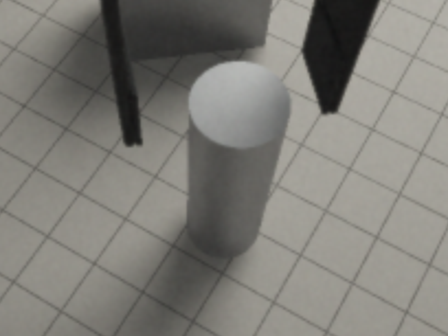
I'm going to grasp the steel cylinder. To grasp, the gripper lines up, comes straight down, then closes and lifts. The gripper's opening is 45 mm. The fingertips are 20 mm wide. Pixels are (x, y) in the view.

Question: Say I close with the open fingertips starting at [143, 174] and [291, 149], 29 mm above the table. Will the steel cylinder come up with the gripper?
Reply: Yes
